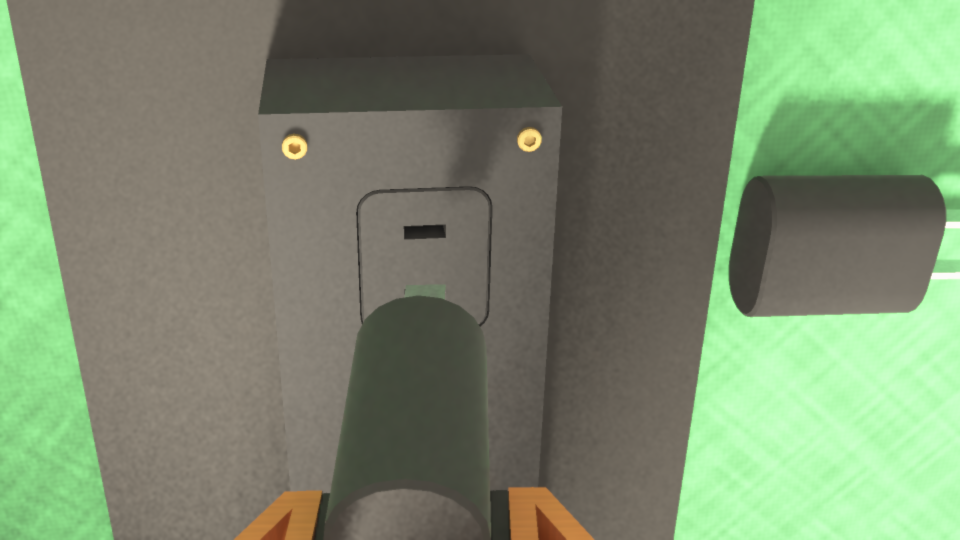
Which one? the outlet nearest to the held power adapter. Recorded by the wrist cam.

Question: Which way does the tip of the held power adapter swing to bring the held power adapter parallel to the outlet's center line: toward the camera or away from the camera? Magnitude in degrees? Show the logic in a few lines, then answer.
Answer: Tip at (427, 320)
30 mm back along its center line: (419, 441)
If it were straight, that would be at (447, 434)
The difference has a component of 2.4 px away from the camera
At about 5.79 px/mm, that's 2.4 / 5.79 = 0.4 mm
Its tail end leans asin(0.4 / 30) = 1° that way, so its tip points toward the camera
Final answer: away, 1 degree

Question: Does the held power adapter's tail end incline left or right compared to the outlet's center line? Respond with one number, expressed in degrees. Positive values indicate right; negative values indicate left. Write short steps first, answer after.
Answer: Tip at (427, 320)
30 mm back along its center line: (419, 441)
If it were straight, that would be at (447, 434)
The difference has a component of 29.1 px left
At about 7.31 px/mm, that's 29.1 / 7.31 = 4.0 mm
Its tail end leans asin(4.0 / 30) = 8° that way, so its tip points right
Final answer: -8

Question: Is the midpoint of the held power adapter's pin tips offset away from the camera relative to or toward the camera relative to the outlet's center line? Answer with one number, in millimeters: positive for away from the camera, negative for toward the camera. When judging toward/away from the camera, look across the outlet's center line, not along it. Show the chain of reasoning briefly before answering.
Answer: Tip at (427, 320), outlet at (425, 263)
Gap along the axis ≈ 18.9 mm
Pushed straight in, it lands at (417, 266)
Its miss has a component of 0.8 px away from the camera
Scale that way ≈ 4.91 px/mm
Offset = 0.8 / 4.91 = 0.2 mm
Final answer: 0.2

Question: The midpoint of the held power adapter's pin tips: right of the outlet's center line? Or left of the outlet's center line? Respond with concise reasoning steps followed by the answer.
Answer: Tip at (427, 320), outlet at (425, 263)
Gap along the axis ≈ 18.9 mm
Pushed straight in, it lands at (417, 266)
Its miss has a component of 7.8 px left
Scale that way ≈ 5.6 px/mm
Offset = 7.8 / 5.6 = 1.4 mm
Final answer: left

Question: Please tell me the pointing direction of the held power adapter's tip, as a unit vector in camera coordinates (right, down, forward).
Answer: [-0.01, -0.51, 0.86]

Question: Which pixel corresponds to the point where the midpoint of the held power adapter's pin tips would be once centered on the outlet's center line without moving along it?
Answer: (435, 318)

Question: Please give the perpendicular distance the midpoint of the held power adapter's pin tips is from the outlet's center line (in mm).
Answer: 1.4 mm
